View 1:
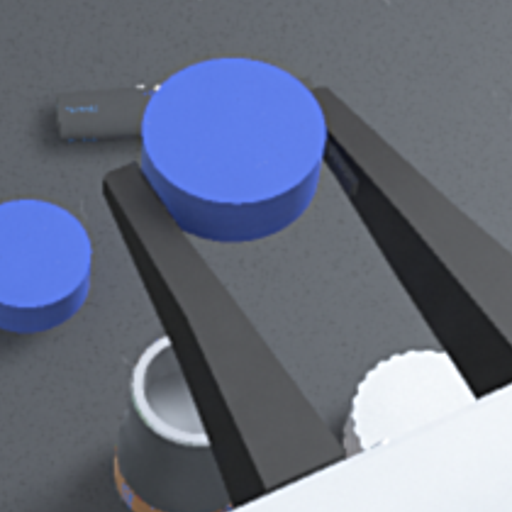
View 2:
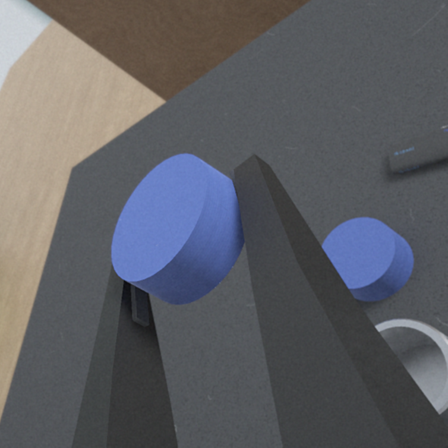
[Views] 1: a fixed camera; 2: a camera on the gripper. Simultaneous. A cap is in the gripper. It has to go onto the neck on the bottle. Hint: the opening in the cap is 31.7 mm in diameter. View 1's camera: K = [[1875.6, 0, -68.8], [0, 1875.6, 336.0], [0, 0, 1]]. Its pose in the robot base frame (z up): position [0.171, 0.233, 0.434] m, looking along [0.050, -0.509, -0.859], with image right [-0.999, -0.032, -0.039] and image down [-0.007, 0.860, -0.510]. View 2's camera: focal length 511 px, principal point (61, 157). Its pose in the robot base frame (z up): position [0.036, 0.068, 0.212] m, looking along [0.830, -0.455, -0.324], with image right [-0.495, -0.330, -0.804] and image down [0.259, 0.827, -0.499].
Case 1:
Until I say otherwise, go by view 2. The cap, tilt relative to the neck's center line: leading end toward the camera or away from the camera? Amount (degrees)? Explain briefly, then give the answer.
Leading end at (196, 239)
10 mm back along its center line: (165, 221)
If it were straight, that would be at (166, 221)
The difference has a component of 0.8 px away from the camera
At about 2.26 px/mm, that's 0.8 / 2.26 = 0.4 mm
Its rear end leans asin(0.4 / 10) = 2° that way, so its leading end points toward the camera
=> 2° toward
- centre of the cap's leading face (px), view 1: (229, 170)
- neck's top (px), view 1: (197, 385)
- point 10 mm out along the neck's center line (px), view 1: (201, 364)
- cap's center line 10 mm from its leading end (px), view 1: (232, 139)
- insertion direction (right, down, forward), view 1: [0.04, 0.51, 0.86]
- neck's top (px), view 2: (400, 367)
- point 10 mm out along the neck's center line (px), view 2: (380, 355)
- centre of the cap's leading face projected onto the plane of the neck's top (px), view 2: (397, 365)
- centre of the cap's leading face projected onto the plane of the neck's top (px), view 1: (194, 383)
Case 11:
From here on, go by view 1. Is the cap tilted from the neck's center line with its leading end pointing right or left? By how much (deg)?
2° right
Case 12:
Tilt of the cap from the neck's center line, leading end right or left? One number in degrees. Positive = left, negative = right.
-2
